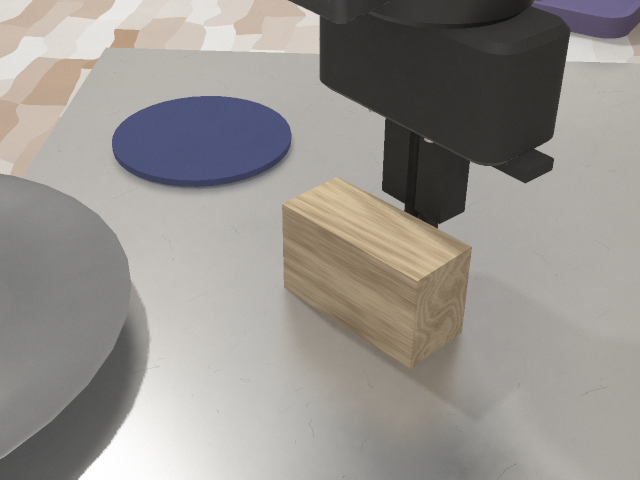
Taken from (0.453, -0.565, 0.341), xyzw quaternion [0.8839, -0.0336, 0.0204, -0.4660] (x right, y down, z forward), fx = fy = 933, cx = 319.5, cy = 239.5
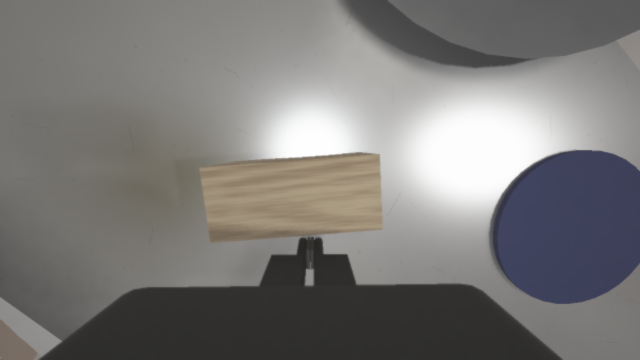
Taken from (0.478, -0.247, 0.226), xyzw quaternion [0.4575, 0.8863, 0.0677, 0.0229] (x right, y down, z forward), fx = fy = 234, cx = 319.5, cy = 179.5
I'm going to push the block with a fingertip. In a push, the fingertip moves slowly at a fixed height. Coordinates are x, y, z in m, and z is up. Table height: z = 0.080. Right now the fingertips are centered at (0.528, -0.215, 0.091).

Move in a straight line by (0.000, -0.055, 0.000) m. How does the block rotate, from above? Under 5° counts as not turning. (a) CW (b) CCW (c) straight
a

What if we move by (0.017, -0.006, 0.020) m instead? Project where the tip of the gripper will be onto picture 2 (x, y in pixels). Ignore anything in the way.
(282, 280)

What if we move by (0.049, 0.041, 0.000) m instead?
(318, 338)
